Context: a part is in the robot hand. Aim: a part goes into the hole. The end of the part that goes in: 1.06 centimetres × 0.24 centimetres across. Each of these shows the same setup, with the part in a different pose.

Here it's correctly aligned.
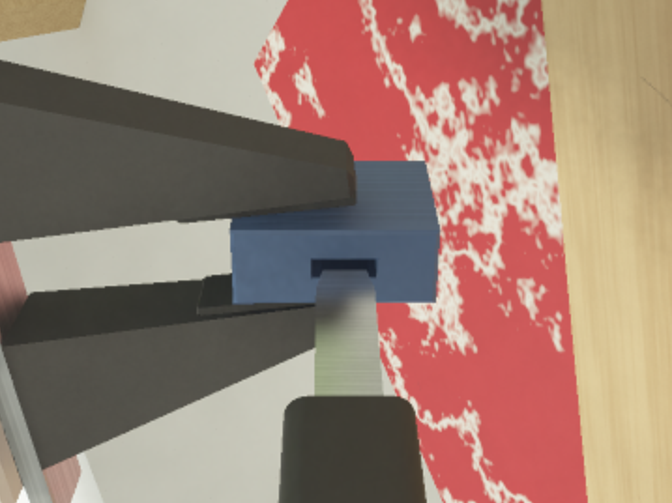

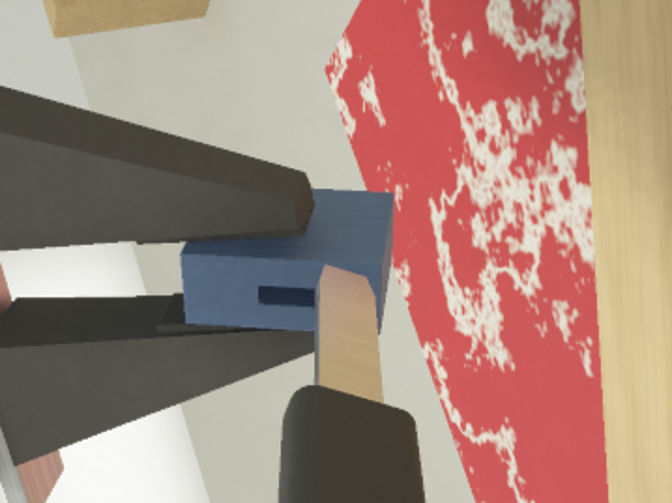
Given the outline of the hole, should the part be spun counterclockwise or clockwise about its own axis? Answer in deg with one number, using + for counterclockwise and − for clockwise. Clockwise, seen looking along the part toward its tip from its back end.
19
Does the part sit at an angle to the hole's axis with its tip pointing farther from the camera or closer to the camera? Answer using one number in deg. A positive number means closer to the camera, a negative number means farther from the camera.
-2
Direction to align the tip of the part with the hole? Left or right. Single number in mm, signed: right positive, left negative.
-8.9
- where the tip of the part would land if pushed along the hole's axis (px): (346, 265)

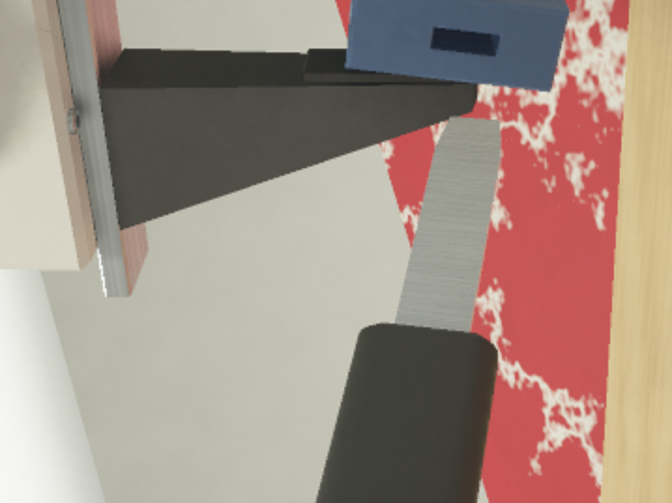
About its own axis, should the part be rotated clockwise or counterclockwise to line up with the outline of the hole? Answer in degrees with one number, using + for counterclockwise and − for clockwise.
-9
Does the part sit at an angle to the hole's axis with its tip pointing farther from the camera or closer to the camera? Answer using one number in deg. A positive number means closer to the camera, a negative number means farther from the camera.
15
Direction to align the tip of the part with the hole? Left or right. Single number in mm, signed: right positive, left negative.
0.9
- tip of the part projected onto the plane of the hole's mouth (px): (464, 63)

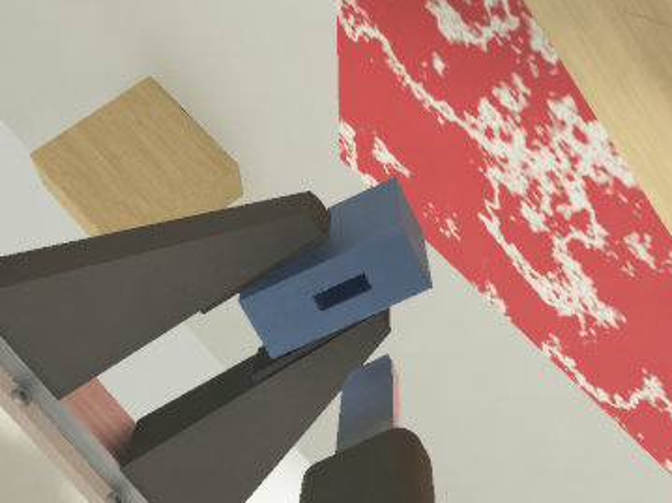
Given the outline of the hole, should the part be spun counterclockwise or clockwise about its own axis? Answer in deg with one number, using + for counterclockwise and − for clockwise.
-1
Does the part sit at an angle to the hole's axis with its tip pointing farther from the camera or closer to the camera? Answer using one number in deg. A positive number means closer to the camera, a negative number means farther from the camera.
-8
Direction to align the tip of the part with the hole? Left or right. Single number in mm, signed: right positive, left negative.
-5.5
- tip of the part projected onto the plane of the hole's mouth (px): (368, 309)

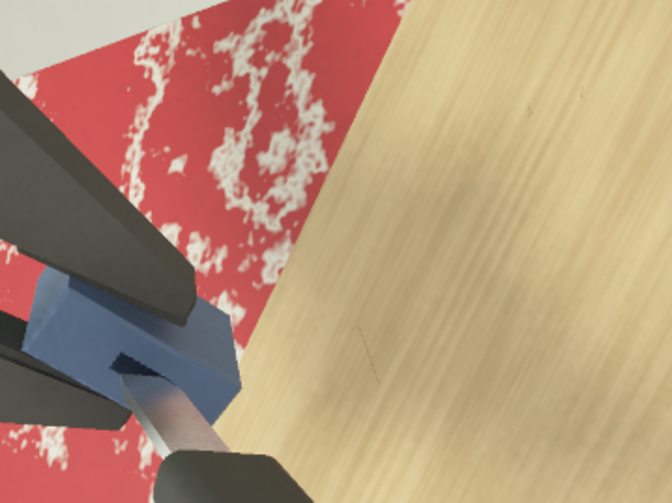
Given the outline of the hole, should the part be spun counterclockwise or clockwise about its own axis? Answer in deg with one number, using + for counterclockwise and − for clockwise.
-22
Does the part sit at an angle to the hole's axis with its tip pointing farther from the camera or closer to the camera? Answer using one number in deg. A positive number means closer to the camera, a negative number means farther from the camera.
-9
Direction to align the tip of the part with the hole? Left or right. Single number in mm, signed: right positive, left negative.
0.3
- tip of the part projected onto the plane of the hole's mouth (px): (141, 369)

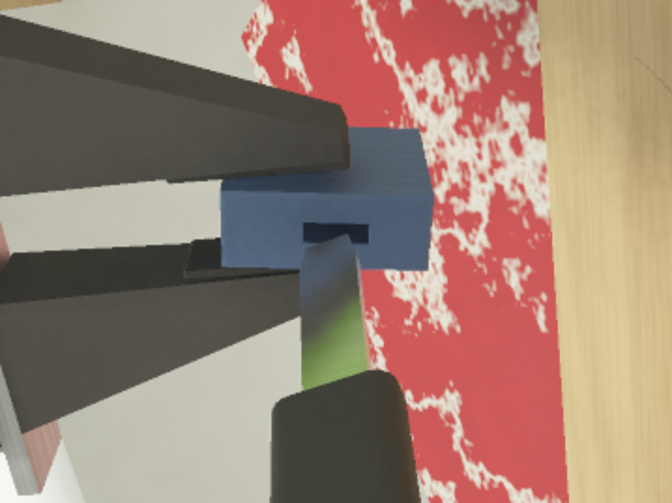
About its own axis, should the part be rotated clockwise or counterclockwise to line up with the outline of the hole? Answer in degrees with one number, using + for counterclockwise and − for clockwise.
-22
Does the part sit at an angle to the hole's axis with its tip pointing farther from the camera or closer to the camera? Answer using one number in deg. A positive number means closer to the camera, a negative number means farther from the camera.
3
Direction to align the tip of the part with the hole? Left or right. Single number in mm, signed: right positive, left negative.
1.5
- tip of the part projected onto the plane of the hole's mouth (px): (327, 238)

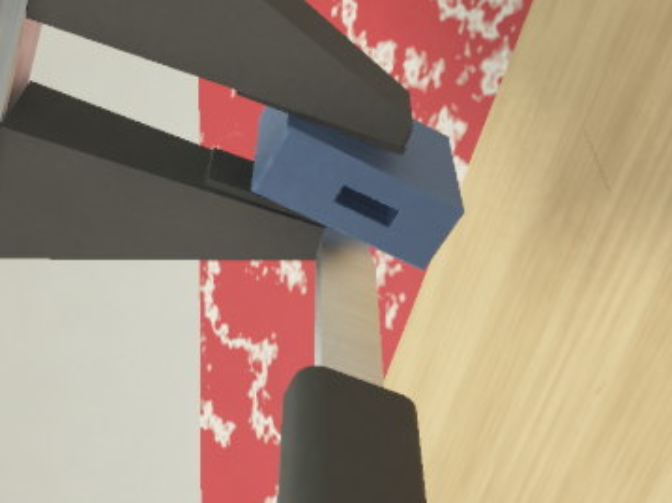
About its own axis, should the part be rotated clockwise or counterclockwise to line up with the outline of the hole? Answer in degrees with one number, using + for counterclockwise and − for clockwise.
-3
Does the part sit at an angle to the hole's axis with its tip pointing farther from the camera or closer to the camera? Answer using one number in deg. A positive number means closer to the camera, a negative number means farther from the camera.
0
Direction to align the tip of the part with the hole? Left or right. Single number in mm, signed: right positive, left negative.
4.3
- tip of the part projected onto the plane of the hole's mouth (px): (344, 200)

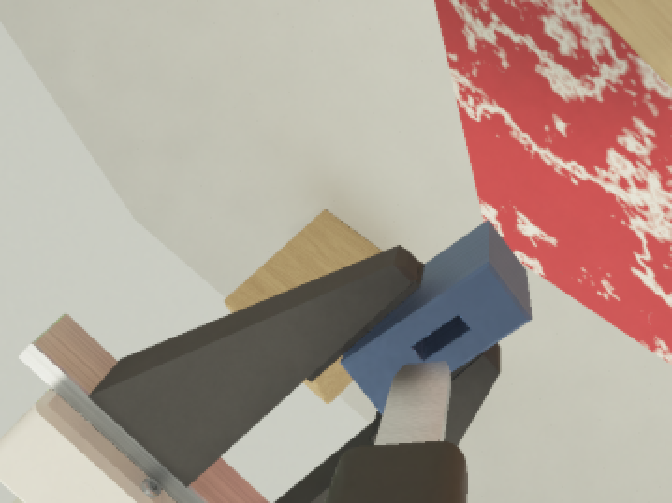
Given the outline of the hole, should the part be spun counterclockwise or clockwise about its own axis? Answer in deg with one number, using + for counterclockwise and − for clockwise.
30
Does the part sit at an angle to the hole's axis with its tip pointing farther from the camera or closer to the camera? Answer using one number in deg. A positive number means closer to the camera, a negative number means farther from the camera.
-2
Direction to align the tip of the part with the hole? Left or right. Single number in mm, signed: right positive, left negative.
2.3
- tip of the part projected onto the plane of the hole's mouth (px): (430, 331)
